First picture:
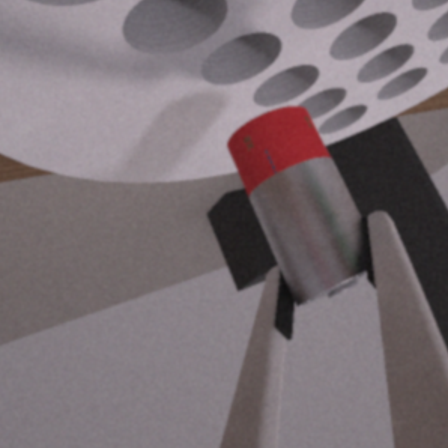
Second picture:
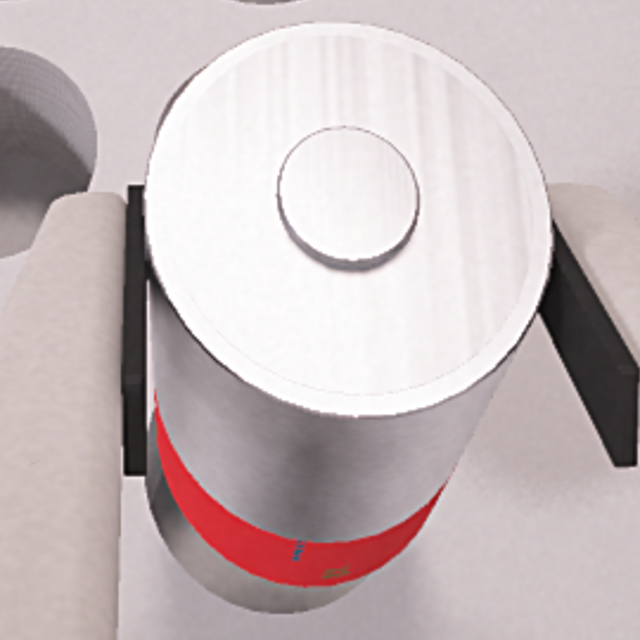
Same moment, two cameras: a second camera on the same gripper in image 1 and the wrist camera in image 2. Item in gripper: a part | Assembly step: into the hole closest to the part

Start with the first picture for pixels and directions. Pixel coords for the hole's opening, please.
[242, 60]
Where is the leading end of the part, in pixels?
[267, 129]
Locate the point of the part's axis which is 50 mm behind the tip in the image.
[342, 287]
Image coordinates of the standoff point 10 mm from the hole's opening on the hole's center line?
[254, 86]
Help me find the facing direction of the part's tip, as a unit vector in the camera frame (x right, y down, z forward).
[-0.43, -0.85, 0.29]
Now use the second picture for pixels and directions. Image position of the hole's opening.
[273, 463]
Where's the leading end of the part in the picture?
[300, 422]
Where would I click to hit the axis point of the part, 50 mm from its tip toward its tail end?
[346, 200]
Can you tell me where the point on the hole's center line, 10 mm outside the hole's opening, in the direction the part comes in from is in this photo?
[278, 437]
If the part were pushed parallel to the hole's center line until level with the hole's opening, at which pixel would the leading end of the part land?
[285, 492]
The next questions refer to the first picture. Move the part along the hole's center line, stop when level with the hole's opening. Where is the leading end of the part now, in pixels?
[235, 59]
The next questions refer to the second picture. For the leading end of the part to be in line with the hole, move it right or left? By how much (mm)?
Left, 1.1 mm
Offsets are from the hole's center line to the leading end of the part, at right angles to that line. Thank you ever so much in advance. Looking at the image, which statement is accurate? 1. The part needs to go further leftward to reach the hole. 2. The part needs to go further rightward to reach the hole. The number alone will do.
1
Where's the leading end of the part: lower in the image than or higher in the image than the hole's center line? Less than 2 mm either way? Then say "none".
Lower
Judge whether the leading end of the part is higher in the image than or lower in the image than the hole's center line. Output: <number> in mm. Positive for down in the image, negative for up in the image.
2.8
